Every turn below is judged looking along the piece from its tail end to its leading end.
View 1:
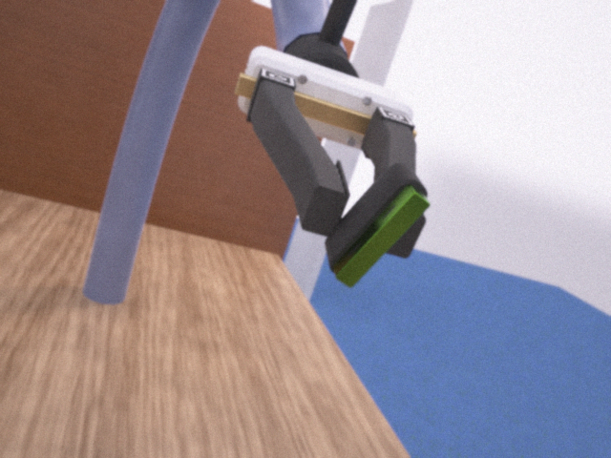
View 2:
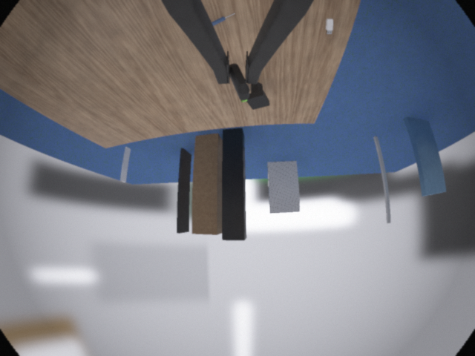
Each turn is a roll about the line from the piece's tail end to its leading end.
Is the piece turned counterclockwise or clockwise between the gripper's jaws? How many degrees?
Counterclockwise, 20 deg
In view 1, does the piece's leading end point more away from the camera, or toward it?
Toward
